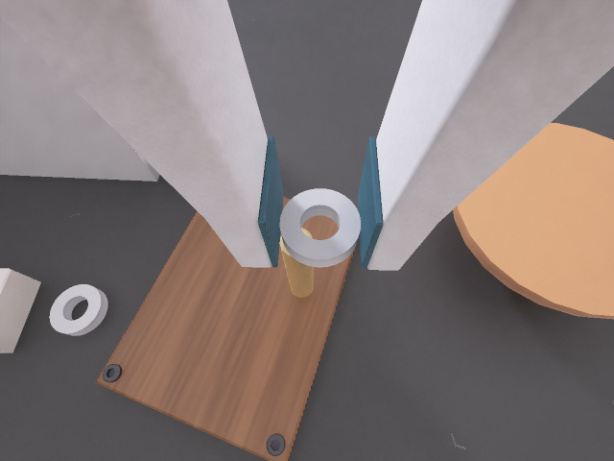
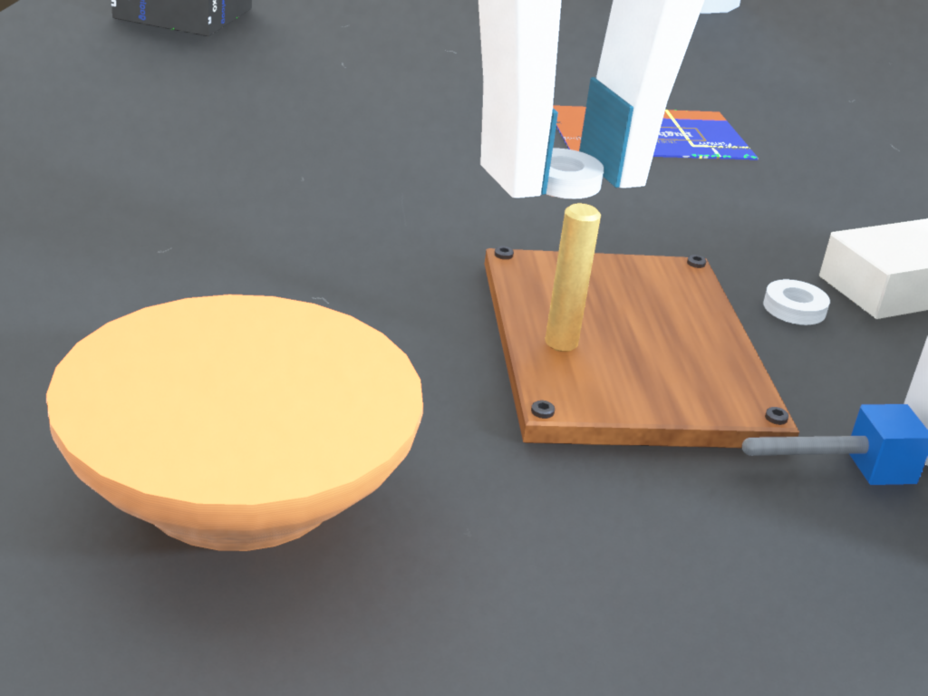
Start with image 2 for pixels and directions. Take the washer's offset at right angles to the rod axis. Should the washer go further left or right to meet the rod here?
right
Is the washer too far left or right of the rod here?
left
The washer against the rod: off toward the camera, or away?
toward the camera
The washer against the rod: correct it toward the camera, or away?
away
